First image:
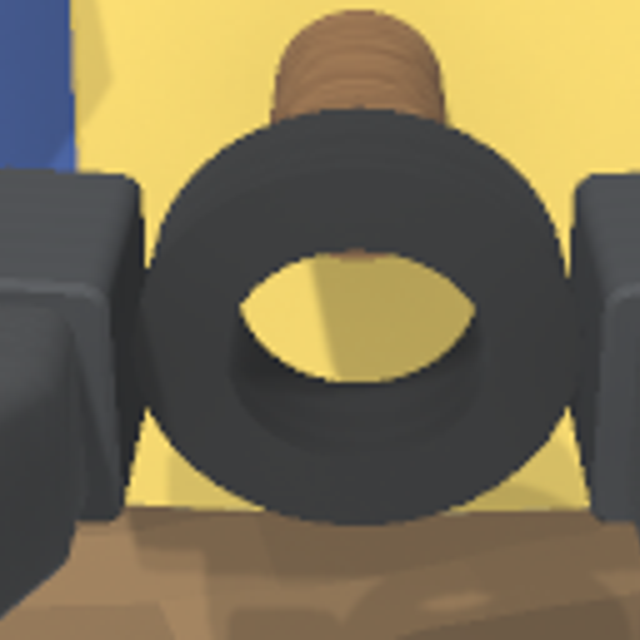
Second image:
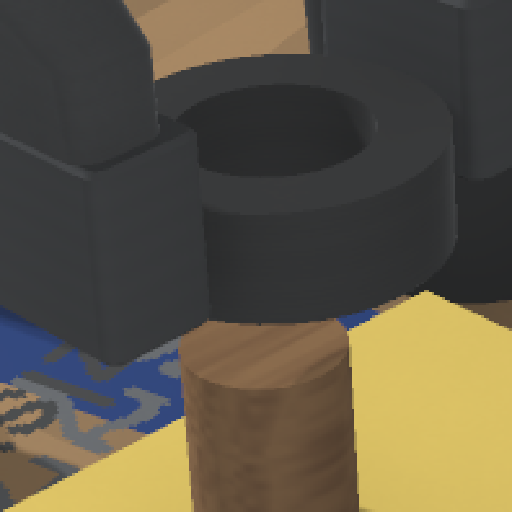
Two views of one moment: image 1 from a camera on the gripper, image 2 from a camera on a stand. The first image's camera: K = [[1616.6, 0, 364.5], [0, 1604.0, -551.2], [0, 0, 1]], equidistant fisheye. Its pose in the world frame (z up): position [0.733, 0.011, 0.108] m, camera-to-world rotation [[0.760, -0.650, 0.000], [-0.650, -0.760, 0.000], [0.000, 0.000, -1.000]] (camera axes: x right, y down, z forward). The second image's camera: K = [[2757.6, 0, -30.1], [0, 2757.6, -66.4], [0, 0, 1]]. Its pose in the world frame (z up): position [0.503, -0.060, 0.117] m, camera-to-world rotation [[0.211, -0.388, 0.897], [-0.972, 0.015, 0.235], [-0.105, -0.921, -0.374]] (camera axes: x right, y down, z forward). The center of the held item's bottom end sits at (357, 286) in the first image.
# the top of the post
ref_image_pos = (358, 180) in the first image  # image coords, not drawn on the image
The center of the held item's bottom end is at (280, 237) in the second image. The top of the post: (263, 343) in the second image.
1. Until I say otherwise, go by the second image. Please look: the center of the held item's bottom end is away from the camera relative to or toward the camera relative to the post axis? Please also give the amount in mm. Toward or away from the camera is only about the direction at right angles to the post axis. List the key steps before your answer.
The second image: leading end at (280, 237), post at (263, 343)
The first image: leading end at (357, 286), post at (358, 180)
Let g be the gap along the axis, d the offset away from the second image's camera, and s the offset to the right in the second image
s ≈ 2.0 mm
In the second image it looks 8.3 mm out along the axis: 0.86 g + 0.51 d = 8.3
In the first image it looks 7.5 mm out along the axis: 0.44 g - 0.68 d + 0.58 s = 7.5
Solving: g = 11.0 mm, d = -2.2 mm
Final answer: Toward, 2.2 mm

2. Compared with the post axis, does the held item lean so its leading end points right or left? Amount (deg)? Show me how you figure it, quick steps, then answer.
Leading end at (280, 237)
10 mm back along its center line: (272, 124)
If it were straight, that would be at (272, 124)
The difference has a component of 0.0 px right
At about 12.84 px/mm, that's 0.0 / 12.84 = 0.0 mm
Its rear end leans asin(0.0 / 10) = 0° that way
Final answer: 0°

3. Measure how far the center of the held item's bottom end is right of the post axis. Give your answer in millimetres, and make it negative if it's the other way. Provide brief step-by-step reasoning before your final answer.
Leading end at (280, 237), post at (263, 343)
Gap along the axis ≈ 11.0 mm
Pushed straight on, it lands at (289, 356)
Its miss has a component of 24.4 px right
Scale that way ≈ 12.32 px/mm
Offset = 24.4 / 12.32 = 2.0 mm
Final answer: 2.0
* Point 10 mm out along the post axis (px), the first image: (357, 242)
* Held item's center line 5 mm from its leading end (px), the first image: (357, 323)
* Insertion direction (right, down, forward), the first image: [0.00, 0.00, 1.00]
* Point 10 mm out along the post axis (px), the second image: (255, 236)
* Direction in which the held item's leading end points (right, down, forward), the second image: [0.10, 0.92, 0.37]
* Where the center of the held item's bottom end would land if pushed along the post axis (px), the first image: (358, 214)

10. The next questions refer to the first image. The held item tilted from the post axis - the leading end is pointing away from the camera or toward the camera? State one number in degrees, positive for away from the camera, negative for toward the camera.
0
